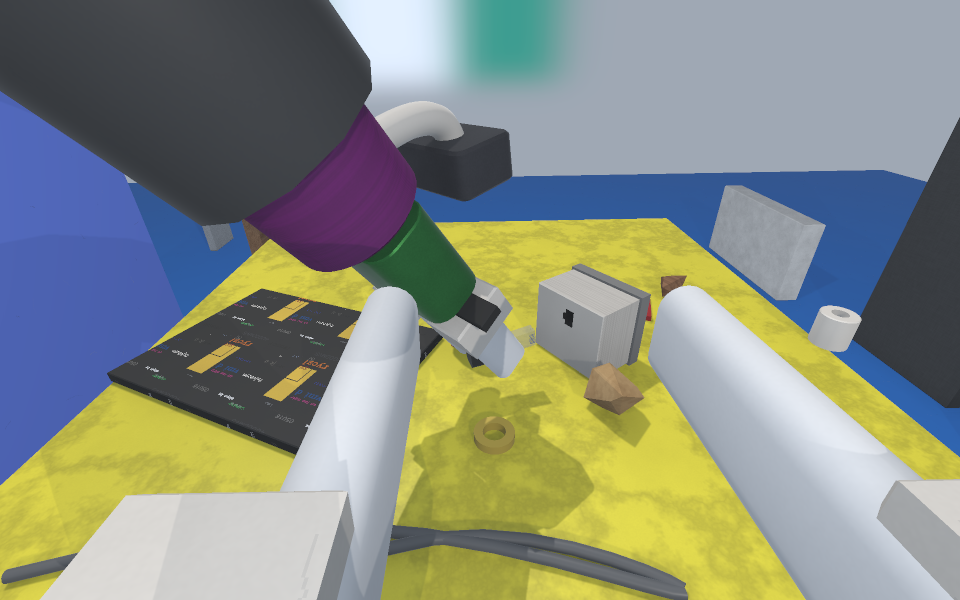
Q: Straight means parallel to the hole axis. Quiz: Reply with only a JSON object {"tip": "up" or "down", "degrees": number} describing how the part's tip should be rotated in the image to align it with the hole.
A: {"tip": "up", "degrees": 6.1}

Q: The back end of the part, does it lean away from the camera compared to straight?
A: Yes
